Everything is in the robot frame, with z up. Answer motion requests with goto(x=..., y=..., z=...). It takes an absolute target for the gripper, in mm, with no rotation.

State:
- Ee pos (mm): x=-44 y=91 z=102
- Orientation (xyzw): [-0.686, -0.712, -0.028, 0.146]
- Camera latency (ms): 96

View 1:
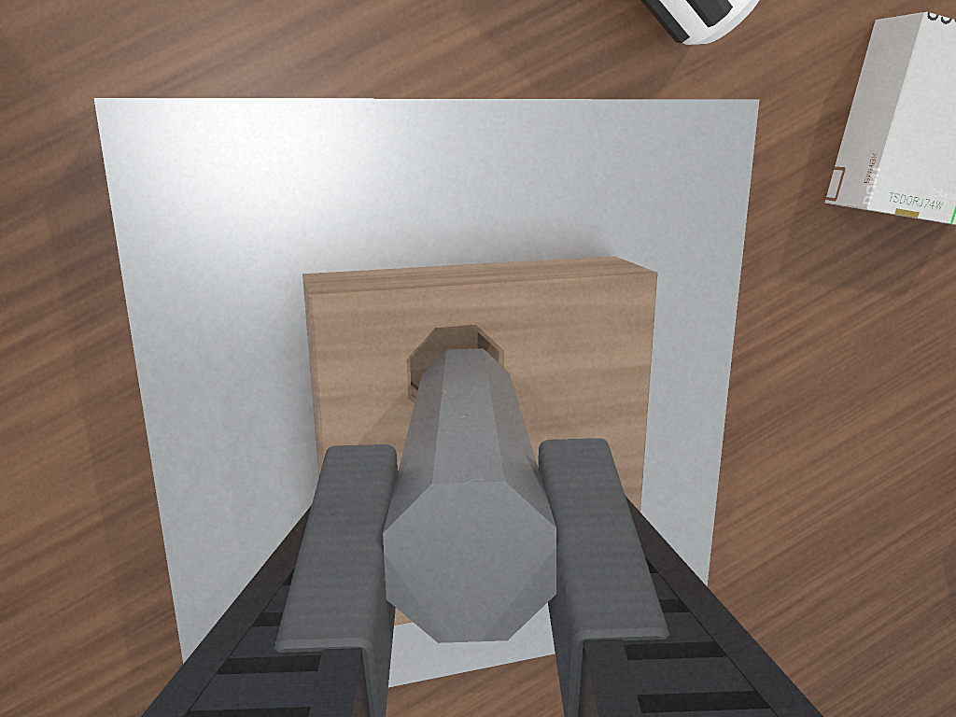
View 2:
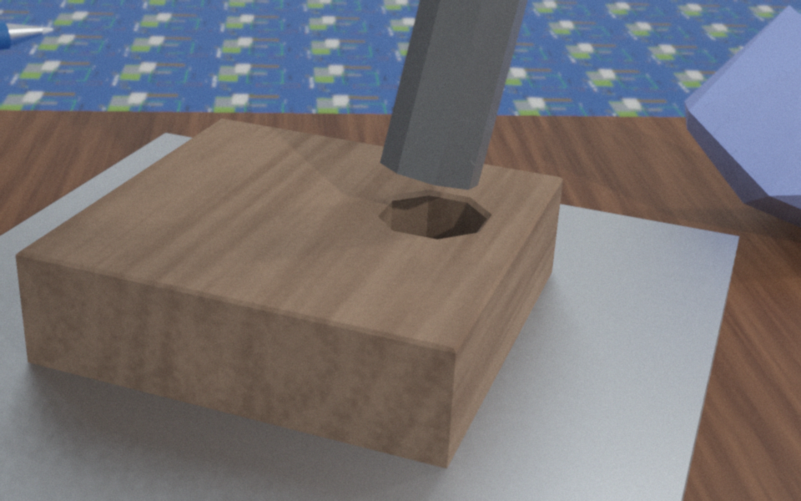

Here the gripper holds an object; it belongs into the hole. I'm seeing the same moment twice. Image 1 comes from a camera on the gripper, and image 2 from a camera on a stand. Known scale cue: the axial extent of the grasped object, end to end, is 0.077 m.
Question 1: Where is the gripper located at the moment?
x=-44 y=91 z=102

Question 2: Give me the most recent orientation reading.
[-0.686, -0.712, -0.028, 0.146]

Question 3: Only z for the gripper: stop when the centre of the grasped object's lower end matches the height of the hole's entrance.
goto(x=-44, y=91, z=94)
